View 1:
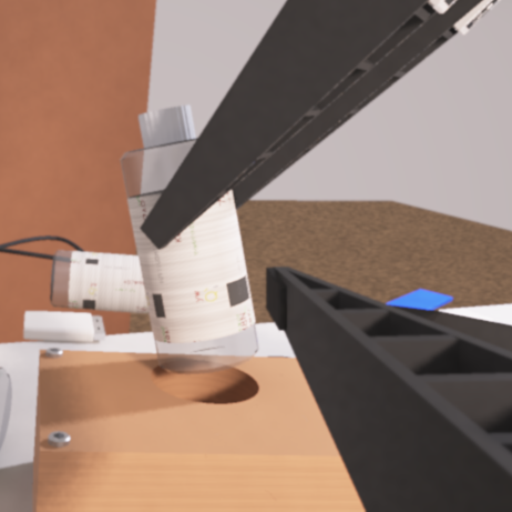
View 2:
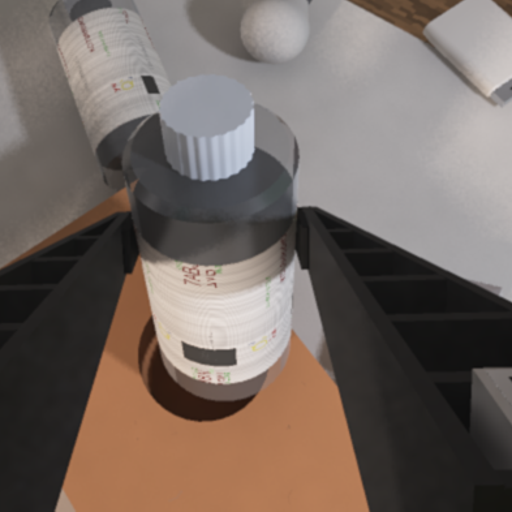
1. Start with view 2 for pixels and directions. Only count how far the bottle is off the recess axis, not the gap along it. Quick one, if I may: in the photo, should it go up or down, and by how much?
Down, 1.4 mm

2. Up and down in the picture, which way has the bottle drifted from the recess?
Up

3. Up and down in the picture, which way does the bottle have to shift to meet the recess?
Down

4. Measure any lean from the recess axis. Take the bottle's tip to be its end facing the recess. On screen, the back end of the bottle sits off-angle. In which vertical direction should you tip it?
Down

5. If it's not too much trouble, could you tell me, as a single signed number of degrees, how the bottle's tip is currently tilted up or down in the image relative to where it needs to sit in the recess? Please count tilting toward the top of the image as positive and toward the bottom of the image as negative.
-16.8°

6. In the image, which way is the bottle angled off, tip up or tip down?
Tip down

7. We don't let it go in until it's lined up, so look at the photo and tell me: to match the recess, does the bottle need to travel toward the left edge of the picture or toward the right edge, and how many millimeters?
Toward the left edge, 6.5 mm

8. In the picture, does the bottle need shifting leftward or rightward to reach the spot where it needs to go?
It needs shifting leftward.

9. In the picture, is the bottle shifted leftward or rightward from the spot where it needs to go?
It's shifted rightward.
